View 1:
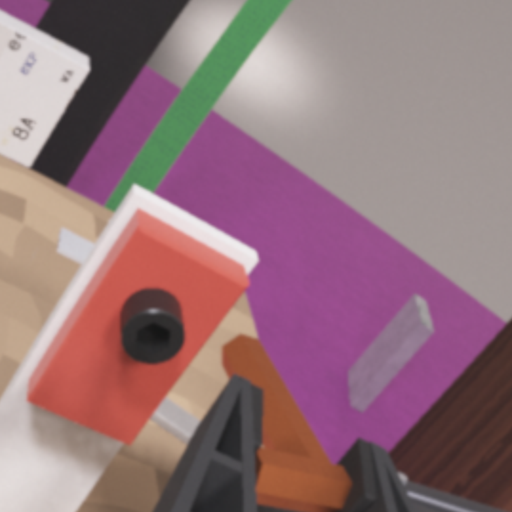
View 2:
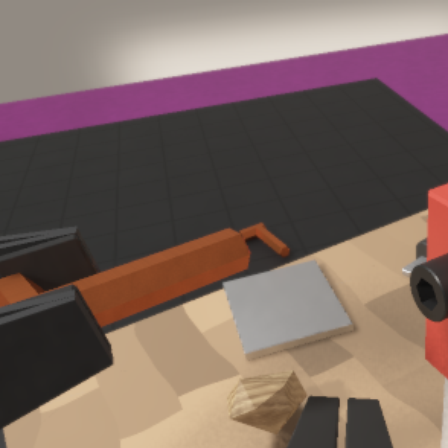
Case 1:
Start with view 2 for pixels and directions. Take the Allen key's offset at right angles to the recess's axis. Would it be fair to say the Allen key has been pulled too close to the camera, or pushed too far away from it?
pulled
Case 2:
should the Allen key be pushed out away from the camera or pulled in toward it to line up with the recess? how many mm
pushed out away from the camera, 16.1 mm
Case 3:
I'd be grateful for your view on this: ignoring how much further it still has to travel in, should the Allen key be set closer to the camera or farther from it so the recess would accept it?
farther
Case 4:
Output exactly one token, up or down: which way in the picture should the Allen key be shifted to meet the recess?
down
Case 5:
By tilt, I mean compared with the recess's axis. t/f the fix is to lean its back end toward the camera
false
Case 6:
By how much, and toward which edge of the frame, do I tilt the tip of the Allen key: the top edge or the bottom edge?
2° toward the bottom edge
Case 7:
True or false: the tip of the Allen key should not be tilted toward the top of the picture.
True
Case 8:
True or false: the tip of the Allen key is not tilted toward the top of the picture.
False
